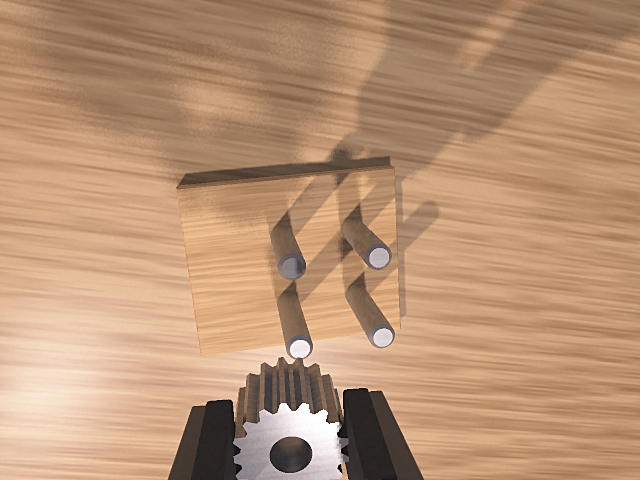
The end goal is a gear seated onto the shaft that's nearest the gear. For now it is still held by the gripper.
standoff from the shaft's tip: 42 mm
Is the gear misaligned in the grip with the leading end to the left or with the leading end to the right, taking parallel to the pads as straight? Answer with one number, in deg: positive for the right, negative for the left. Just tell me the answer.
0.0
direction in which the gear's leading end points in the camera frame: [-0.09, -0.27, 0.96]
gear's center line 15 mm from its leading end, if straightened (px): [293, 432]
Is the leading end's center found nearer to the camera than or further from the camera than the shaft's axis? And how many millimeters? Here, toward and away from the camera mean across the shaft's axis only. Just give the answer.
5 mm nearer
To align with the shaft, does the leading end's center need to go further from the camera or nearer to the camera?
further
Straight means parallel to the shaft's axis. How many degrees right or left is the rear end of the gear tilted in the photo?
3.6° left.
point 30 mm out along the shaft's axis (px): [310, 390]
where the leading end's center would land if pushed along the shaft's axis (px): [277, 341]
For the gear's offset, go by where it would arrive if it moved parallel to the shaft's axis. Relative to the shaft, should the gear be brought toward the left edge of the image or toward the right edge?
It should be brought toward the right edge.
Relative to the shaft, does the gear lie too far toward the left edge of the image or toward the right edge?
It lies too far toward the left edge.
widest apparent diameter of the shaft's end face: 20 px
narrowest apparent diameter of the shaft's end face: 18 px
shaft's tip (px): [300, 349]
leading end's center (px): [287, 402]
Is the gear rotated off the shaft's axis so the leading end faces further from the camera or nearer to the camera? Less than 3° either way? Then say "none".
none
